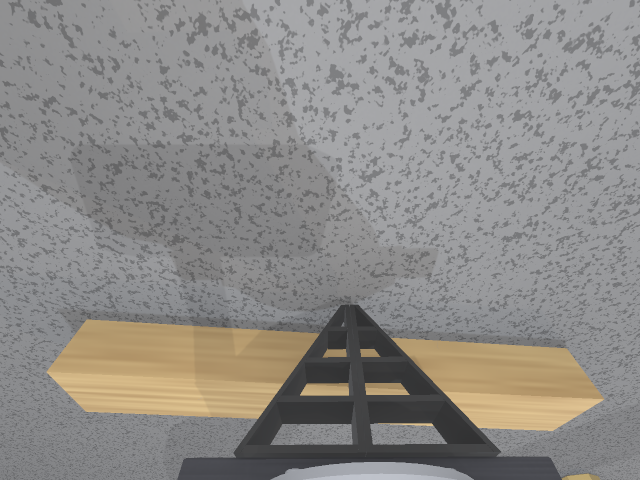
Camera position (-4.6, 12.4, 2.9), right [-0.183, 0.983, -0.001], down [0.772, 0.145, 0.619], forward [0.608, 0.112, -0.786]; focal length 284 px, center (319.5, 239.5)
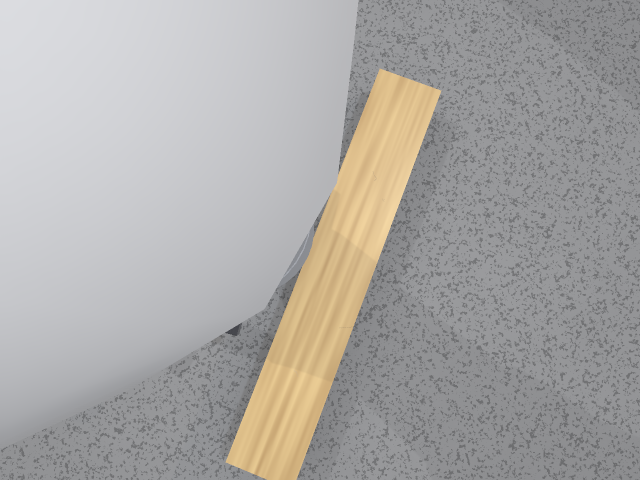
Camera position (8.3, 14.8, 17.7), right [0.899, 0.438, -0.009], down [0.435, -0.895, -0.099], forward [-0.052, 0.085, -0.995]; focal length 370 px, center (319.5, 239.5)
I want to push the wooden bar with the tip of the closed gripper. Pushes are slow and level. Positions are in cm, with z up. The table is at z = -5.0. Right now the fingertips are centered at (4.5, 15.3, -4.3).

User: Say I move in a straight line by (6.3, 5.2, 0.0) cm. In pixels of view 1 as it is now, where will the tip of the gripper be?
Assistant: (411, 392)

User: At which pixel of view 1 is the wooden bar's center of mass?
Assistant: (335, 378)

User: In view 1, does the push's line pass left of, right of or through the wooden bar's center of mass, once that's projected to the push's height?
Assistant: Right of it

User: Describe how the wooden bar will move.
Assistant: It slides, and turns clockwise by about 20° (seen from above).
